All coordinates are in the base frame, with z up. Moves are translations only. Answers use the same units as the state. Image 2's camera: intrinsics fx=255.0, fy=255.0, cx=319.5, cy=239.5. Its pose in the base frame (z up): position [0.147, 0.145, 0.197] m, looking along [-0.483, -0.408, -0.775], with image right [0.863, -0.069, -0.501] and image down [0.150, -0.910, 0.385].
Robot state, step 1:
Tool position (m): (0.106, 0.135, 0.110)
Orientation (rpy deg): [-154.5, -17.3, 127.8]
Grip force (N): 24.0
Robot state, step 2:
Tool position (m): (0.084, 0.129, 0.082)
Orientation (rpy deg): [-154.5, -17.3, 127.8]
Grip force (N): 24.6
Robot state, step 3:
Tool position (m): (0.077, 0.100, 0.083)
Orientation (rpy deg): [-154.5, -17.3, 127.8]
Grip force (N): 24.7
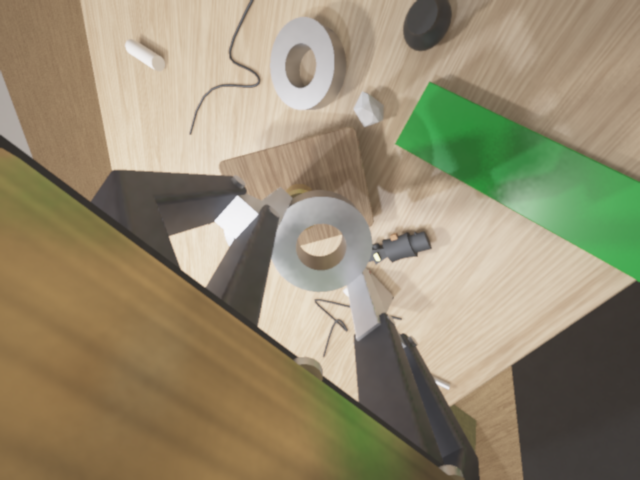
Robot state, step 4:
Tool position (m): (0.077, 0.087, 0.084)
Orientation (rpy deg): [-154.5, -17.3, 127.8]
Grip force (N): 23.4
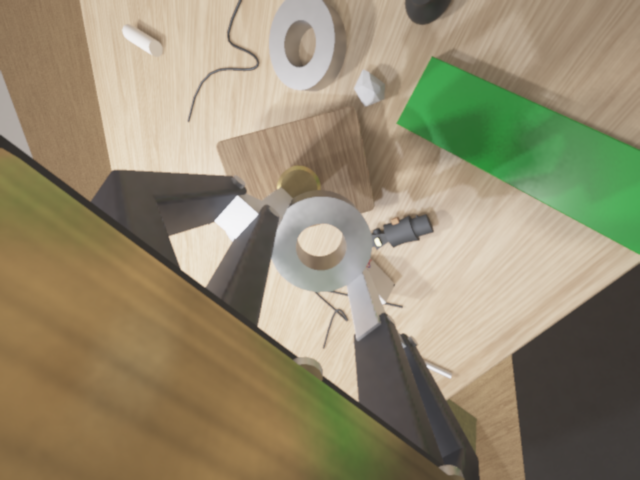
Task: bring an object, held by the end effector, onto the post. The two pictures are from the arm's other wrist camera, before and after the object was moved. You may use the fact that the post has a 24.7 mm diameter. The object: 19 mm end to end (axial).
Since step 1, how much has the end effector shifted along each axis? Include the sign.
(-0.029, -0.048, -0.026)
